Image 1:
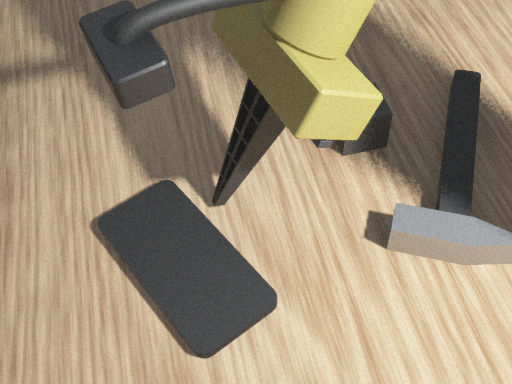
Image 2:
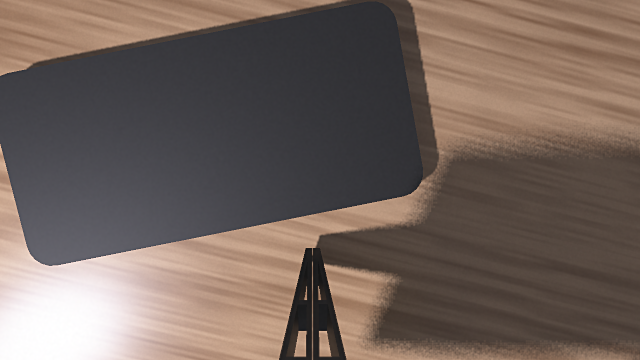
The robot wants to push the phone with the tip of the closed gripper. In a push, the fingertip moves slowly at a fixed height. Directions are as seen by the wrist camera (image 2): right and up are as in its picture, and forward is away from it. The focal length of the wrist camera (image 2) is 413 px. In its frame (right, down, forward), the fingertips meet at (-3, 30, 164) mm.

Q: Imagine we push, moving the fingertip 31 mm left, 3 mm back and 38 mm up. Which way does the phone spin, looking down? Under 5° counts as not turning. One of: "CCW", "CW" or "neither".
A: neither
